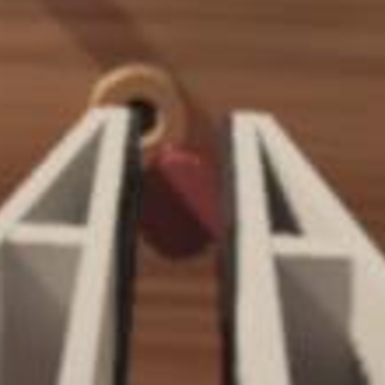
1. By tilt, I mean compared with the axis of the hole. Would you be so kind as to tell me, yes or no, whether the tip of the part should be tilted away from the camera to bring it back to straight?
No

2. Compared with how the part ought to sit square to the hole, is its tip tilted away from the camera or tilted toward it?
Away from the camera

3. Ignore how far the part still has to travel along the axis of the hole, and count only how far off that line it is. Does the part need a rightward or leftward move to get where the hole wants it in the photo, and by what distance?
Leftward, 2.6 mm

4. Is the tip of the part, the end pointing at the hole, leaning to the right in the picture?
No
